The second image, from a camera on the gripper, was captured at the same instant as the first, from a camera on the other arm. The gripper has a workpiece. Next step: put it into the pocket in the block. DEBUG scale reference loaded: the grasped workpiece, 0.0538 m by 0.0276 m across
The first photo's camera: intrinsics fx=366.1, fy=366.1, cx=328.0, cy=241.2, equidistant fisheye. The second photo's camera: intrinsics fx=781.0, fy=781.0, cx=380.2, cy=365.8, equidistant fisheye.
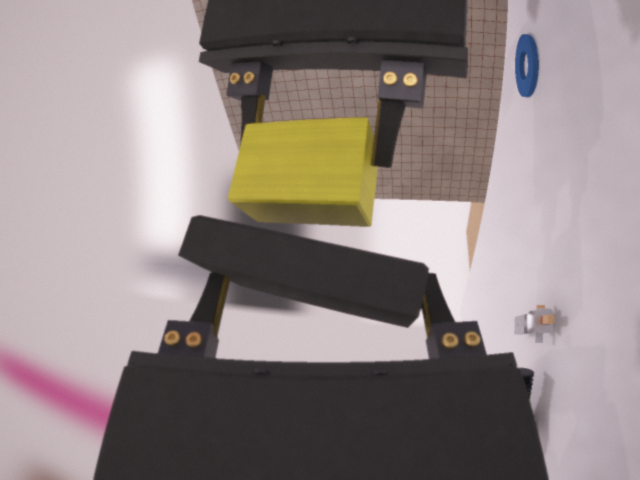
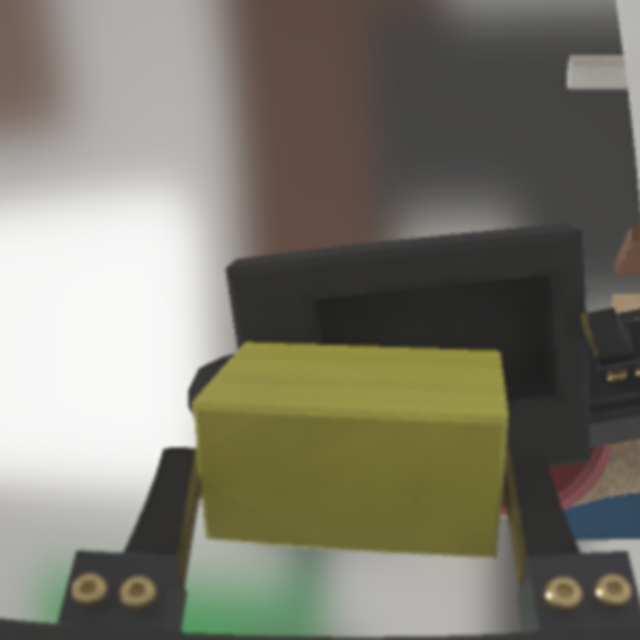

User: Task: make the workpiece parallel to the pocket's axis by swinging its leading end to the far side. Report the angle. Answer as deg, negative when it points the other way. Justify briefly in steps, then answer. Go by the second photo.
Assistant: Leading end at [370, 406]
30 mm back along its center line: [351, 468]
If it were straight, that would be at [370, 462]
The difference has a component of 4.1 px to the far side
At about 5.11 px/mm, that's 4.1 / 5.11 = 0.8 mm
Its tail end leans asin(0.8 / 30) = 2° that way, so its leading end points to the near side
Answer: 2
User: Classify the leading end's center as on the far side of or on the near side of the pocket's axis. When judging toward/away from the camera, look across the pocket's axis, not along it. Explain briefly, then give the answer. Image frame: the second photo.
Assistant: The second photo: leading end at [370, 406], pocket at [438, 350]
The first photo: leading end at [300, 214], pocket at [332, 263]
Let g be the gap along the axis, d the offset away from the second photo's camera, and s the offset to the right in the second photo
s ≈ -16.8 mm
In the second photo it looks 7.0 mm out along the axis: 0.28 g + 0.95 d + 0.16 s = 7.0
In the first photo it looks 15.7 mm out along the axis: 0.98 g + 0.19 d + 0.03 s = 15.7
Solving: g = 15.4 mm, d = 5.6 mm
Answer: Far side
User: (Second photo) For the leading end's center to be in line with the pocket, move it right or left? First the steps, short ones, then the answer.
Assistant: Leading end at [370, 406], pocket at [438, 350]
Gap along the axis ≈ 15.4 mm
Pushed straight in, it lands at [370, 385]
Its miss has a component of 72.4 px left
Scale that way ≈ 4.3 px/mm
Offset = 72.4 / 4.3 = 16.8 mm
Answer: Right
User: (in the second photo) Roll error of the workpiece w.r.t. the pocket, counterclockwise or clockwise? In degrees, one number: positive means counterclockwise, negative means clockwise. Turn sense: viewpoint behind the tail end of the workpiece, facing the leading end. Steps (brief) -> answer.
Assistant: Across its leading end, its midline runs from [253, 401] to [491, 411]
Matched to the pocket, that would run from [254, 414] to [491, 398]
So it's rolled about 7° clockwise
Answer: -7
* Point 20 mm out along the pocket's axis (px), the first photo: [344, 217]
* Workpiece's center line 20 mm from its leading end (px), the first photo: [307, 169]
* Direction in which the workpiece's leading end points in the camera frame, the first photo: [-0.13, 0.96, -0.24]
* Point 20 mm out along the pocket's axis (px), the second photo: [446, 376]
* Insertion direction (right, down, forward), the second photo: [-0.01, -0.28, 0.96]
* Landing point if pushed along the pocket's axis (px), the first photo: [289, 250]
